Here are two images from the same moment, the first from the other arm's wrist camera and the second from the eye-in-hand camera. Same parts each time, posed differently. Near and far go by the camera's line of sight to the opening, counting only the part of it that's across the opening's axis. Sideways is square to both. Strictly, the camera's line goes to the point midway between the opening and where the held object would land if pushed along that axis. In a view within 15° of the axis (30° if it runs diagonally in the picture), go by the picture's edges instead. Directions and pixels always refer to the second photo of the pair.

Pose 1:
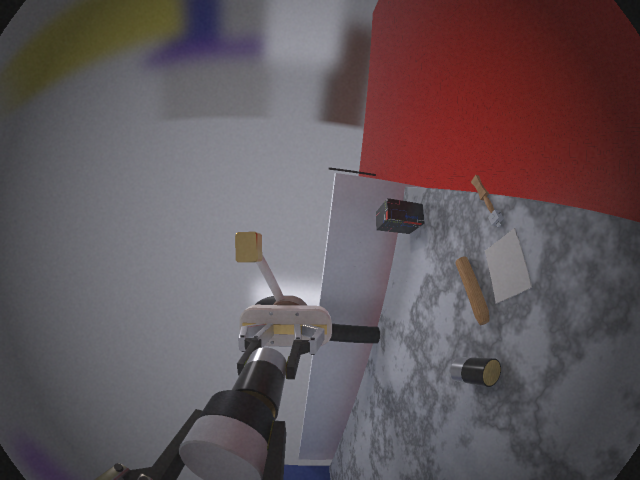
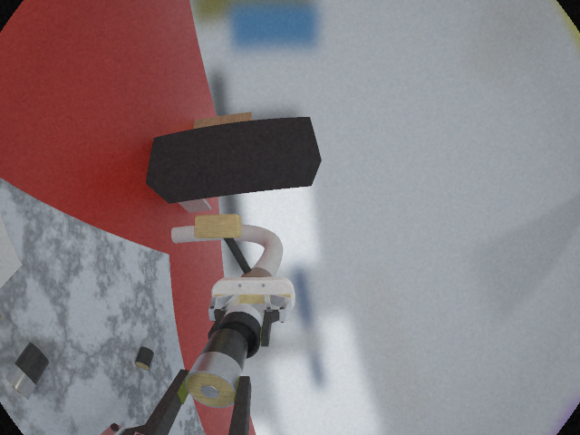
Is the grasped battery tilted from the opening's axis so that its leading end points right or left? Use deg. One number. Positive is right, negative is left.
0
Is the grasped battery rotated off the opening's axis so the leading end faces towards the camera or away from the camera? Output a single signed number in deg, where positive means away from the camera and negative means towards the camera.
0

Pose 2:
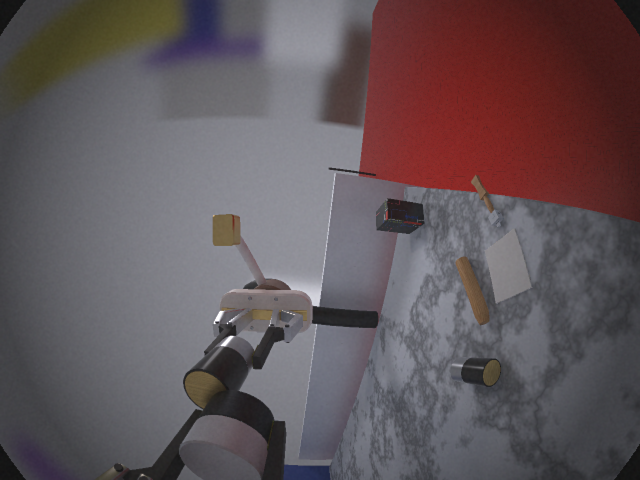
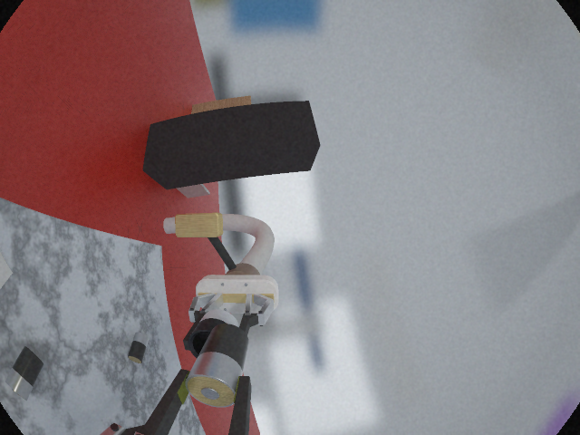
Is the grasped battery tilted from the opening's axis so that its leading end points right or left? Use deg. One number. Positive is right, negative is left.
0
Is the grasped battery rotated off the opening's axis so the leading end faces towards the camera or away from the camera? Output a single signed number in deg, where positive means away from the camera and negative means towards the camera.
-3
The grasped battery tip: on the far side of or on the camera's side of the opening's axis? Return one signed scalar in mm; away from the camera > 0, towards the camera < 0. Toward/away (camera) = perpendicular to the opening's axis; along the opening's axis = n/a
-21.2

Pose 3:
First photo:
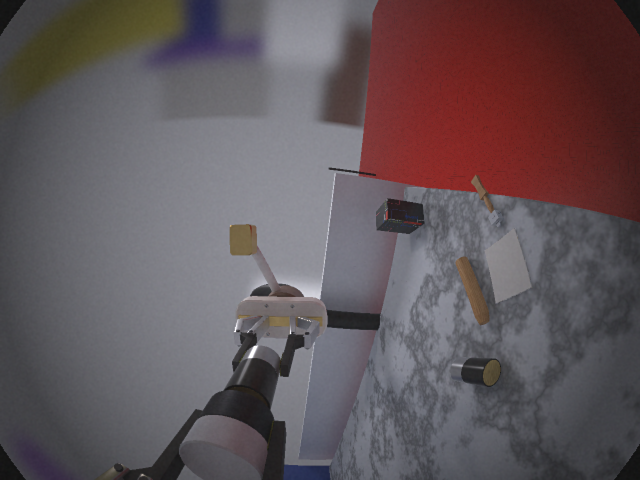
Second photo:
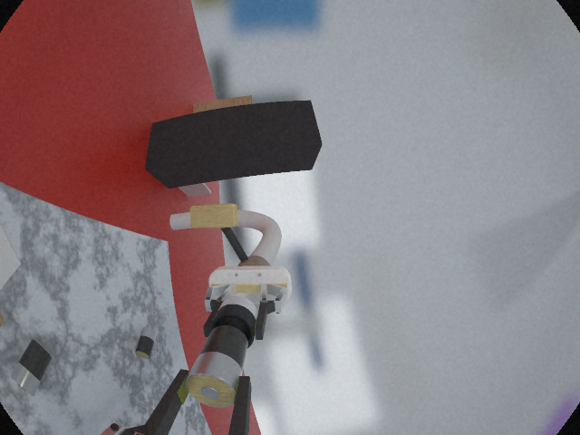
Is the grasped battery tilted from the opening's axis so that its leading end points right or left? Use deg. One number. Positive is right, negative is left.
0
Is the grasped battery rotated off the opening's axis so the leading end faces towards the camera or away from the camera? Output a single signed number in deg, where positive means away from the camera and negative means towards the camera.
0
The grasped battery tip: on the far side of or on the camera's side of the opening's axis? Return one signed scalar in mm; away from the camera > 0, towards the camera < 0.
0.0

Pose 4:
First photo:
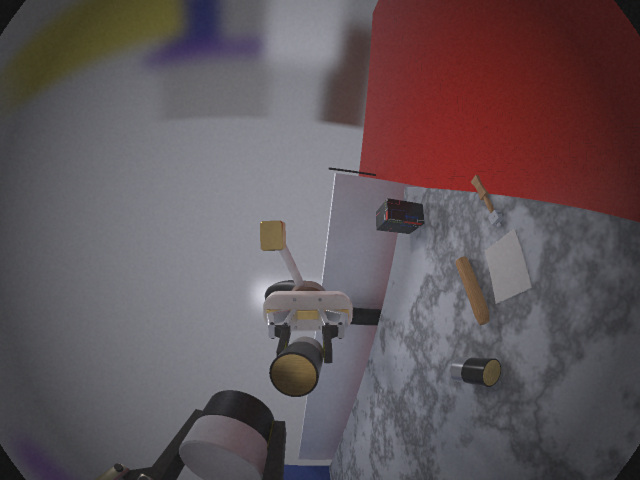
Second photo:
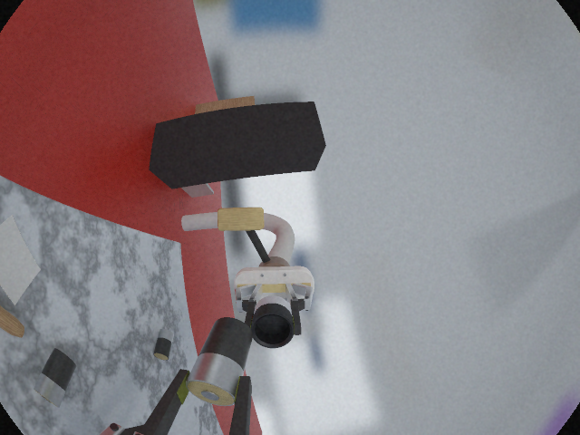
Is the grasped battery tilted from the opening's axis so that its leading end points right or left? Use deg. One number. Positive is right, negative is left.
3
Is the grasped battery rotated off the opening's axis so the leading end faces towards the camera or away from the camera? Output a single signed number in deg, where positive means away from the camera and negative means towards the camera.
-14
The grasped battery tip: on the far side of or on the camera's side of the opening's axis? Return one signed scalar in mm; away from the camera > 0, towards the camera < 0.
-8.9

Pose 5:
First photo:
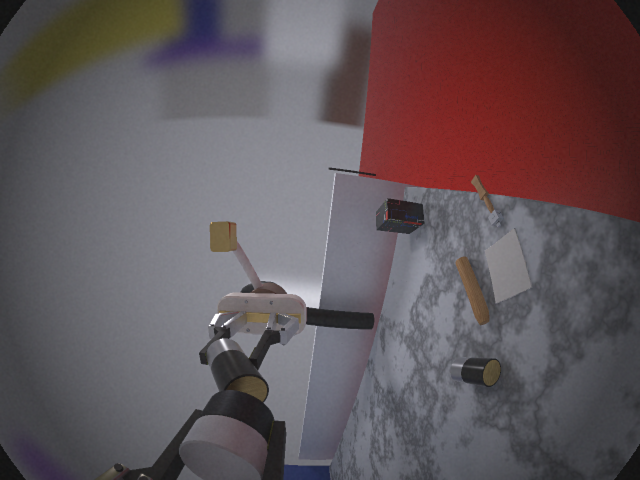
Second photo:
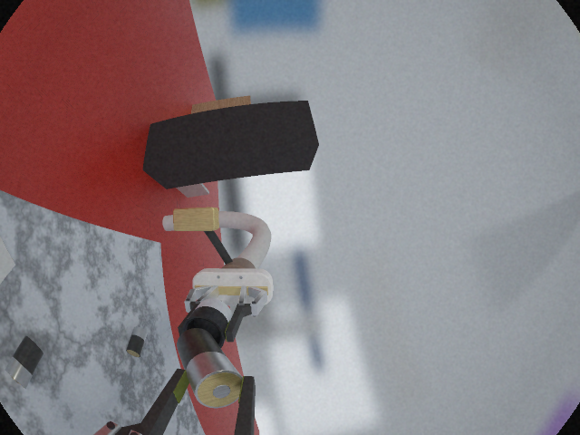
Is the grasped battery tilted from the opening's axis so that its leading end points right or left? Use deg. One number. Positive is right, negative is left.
-26
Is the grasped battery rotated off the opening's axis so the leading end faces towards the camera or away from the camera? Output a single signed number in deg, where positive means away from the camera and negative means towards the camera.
21
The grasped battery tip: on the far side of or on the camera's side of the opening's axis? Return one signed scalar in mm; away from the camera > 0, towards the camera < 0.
-2.6

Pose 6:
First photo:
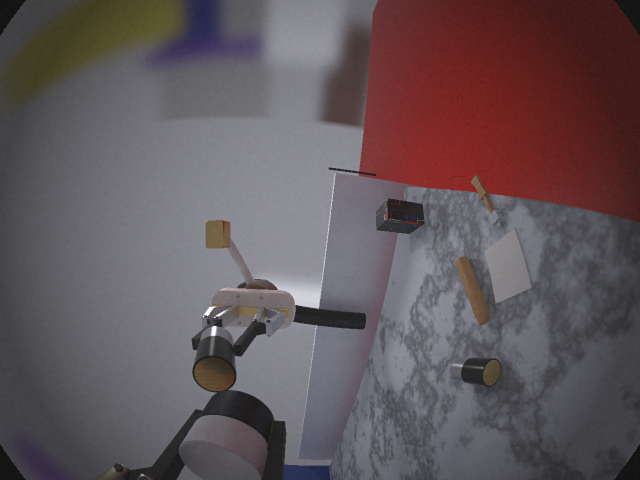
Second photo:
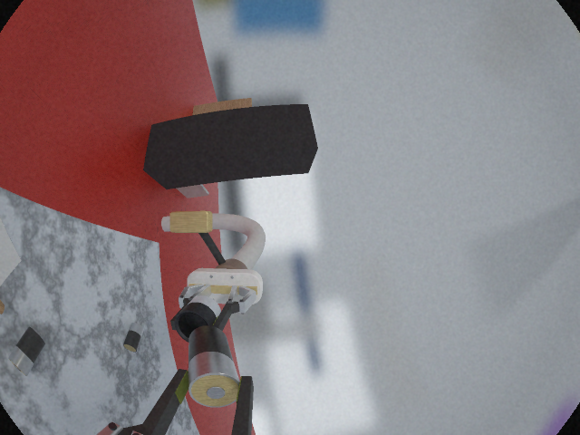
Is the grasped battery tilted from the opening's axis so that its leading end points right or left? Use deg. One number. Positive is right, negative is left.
-16
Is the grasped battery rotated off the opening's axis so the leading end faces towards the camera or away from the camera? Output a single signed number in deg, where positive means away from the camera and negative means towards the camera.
11
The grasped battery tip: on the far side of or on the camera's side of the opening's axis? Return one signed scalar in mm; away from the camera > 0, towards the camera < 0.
-21.8
